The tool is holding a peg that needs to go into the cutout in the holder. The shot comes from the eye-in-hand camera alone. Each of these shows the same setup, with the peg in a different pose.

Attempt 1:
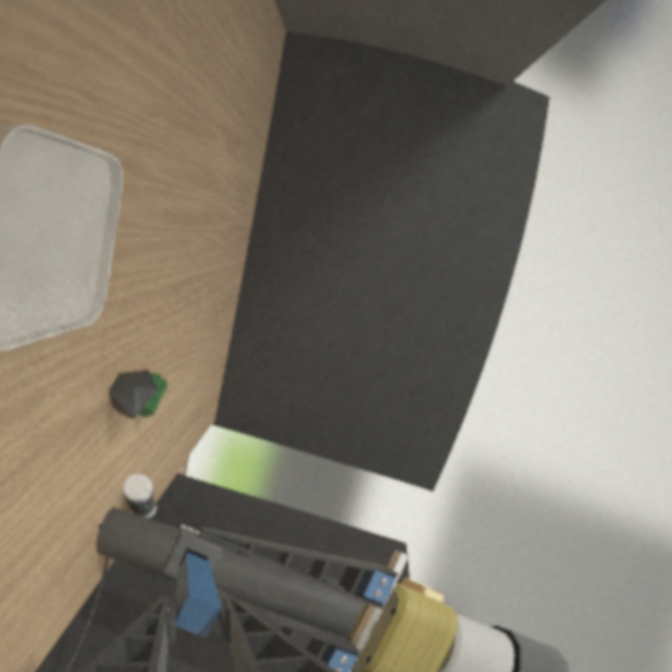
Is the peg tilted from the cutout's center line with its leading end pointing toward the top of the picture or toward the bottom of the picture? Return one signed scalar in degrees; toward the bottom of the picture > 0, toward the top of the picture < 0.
0
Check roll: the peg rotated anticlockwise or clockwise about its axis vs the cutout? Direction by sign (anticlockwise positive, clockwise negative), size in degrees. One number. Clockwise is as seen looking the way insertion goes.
0
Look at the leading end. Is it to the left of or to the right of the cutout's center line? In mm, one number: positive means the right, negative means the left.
0.0
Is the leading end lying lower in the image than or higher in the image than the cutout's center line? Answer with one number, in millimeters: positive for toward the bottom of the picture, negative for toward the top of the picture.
0.0
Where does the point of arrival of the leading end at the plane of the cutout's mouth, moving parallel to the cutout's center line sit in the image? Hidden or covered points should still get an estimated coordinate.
(192, 562)

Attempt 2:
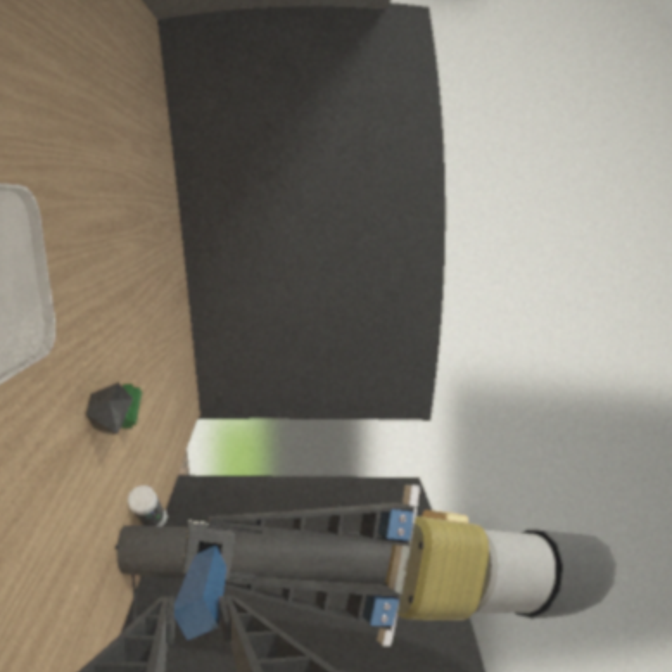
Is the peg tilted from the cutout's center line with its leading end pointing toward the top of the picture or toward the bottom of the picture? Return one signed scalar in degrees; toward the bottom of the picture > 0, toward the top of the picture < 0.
-4
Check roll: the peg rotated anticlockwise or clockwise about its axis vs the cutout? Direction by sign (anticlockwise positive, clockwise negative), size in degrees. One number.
35
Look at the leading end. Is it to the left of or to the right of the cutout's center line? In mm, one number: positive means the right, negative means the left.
0.2
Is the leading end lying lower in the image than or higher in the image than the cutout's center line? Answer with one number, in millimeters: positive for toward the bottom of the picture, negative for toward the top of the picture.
1.9
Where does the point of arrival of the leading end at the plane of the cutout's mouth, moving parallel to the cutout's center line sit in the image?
(209, 557)

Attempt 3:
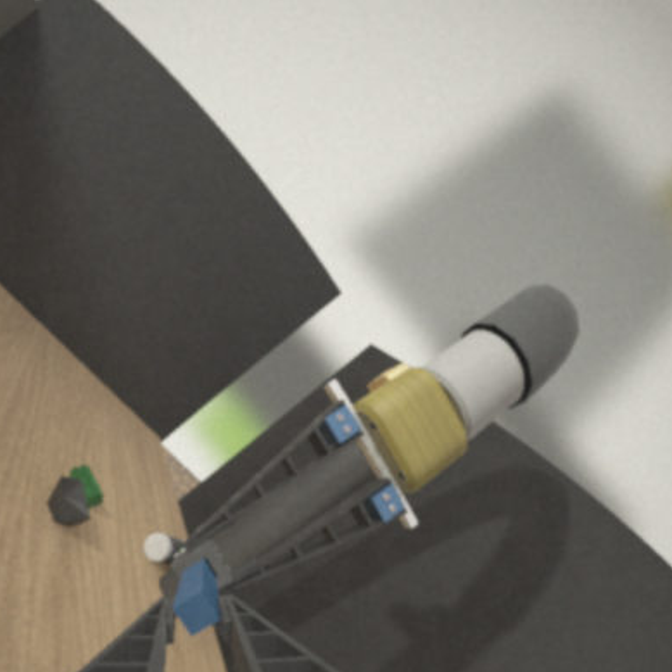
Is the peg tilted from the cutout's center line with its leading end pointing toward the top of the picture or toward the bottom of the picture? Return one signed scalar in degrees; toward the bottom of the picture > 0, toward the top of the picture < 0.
2
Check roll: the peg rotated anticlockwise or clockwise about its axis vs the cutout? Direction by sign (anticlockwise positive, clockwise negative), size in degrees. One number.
0
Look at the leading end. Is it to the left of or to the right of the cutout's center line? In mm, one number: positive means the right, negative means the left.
-1.5
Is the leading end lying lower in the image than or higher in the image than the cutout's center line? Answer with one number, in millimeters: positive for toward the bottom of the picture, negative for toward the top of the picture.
-1.8
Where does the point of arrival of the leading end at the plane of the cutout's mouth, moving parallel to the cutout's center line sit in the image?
(199, 570)
